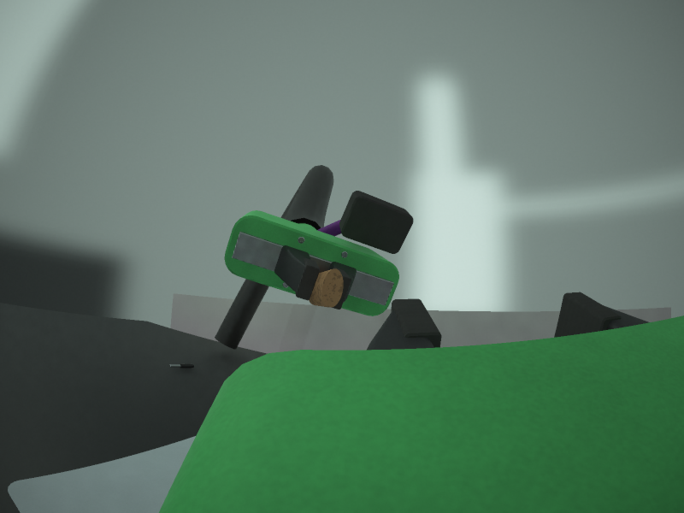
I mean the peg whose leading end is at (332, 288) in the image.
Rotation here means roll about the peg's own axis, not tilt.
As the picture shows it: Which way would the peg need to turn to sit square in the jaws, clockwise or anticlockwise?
clockwise
